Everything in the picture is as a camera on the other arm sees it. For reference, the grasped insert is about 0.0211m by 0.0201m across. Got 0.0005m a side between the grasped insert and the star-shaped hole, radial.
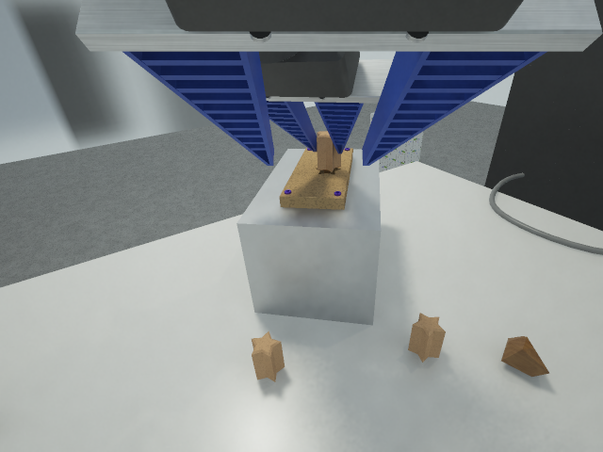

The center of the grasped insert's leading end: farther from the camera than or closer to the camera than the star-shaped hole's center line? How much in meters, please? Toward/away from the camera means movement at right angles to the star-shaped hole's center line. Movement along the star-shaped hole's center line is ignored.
Unclear from this view: somewhere between 0.007 m closer and 0.003 m farther. I'd look again from closer, or from another side.
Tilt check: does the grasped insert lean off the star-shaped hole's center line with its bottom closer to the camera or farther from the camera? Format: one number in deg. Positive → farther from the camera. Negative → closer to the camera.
0.8
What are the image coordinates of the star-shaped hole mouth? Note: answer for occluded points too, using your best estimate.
(327, 170)
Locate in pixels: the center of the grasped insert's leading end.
(328, 168)
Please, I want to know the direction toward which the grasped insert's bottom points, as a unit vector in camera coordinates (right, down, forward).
[0.06, 0.84, 0.54]
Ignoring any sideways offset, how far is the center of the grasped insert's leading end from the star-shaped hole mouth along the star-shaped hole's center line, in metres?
0.002 m
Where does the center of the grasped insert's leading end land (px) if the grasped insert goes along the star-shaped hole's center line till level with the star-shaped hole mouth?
(328, 170)
